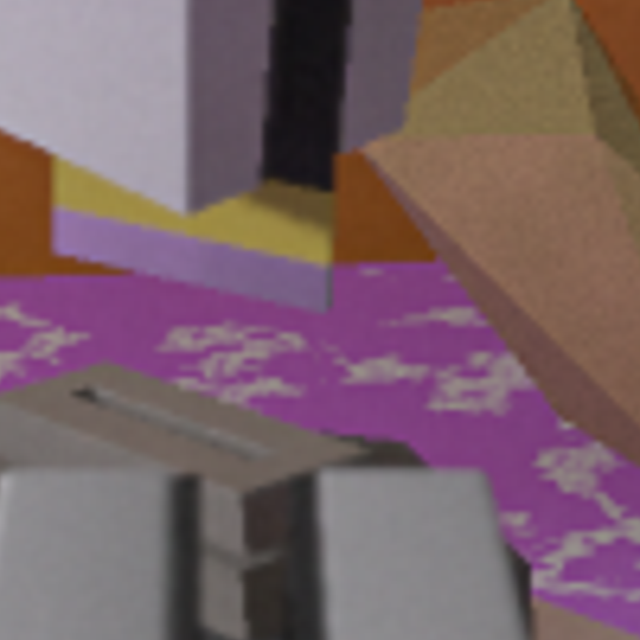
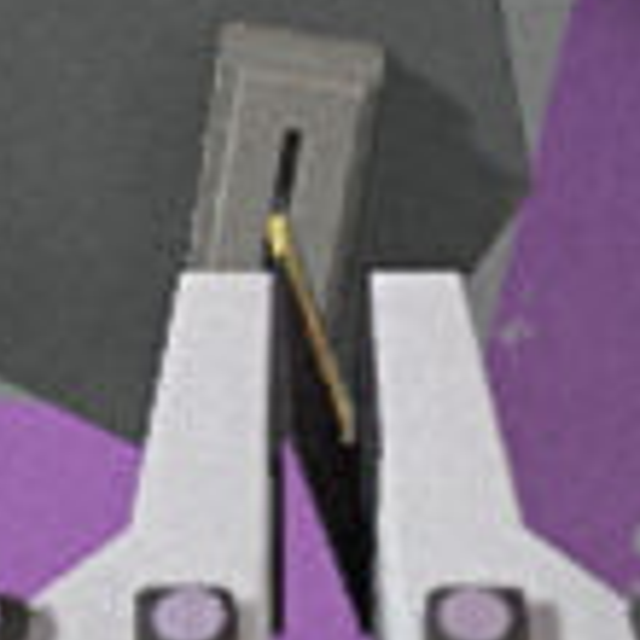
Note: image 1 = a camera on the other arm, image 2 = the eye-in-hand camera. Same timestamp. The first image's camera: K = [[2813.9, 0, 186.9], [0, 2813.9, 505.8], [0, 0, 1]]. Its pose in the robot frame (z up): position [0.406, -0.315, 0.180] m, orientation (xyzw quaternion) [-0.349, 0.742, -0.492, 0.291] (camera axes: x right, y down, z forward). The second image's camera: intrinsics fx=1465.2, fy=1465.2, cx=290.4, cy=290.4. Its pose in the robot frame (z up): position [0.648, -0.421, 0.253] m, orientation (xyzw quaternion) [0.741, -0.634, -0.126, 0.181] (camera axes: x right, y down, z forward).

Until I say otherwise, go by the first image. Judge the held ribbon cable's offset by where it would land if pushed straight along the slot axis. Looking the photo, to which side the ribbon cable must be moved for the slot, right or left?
Left

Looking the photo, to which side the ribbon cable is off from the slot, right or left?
Right

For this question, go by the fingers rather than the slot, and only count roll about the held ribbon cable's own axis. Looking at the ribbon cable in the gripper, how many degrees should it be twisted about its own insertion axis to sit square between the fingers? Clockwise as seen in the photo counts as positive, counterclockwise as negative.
16°

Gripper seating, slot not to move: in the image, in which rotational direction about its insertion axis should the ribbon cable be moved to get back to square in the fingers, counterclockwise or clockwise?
Clockwise

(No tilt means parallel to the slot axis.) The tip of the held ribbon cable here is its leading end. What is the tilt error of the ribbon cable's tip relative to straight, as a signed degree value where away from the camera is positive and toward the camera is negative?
+7°

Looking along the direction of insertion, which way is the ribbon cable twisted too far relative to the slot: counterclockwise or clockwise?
counterclockwise

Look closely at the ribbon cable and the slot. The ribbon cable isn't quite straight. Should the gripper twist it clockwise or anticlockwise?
clockwise

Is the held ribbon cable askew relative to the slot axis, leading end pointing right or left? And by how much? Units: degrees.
Left, 6 degrees

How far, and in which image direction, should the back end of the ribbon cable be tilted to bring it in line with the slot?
6° to the left
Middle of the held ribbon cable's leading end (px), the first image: x=190, y=280
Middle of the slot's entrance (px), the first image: x=169, y=421
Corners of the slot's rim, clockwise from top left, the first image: x=71, y=393, x=91, y=387, x=275, y=452, x=254, y=459
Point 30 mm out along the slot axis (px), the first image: x=134, y=56
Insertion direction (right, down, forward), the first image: [0.09, 0.93, 0.35]
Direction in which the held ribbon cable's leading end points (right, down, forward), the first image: [-0.02, 0.89, 0.46]
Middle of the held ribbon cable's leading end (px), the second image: x=308, y=294
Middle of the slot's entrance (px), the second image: x=275, y=242
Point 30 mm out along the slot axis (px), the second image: x=287, y=375
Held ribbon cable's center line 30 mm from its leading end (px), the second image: x=324, y=496
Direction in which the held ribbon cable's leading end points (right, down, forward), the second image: [-0.04, -0.57, 0.82]
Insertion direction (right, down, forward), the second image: [-0.04, -0.43, 0.90]
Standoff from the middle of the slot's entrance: 11.3 mm
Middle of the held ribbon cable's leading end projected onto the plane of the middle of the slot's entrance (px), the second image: x=303, y=249
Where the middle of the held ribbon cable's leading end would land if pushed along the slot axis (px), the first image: x=202, y=413

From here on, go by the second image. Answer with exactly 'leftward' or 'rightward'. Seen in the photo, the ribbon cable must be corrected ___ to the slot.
leftward

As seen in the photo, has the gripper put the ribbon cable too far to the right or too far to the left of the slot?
It has put it too far to the right.
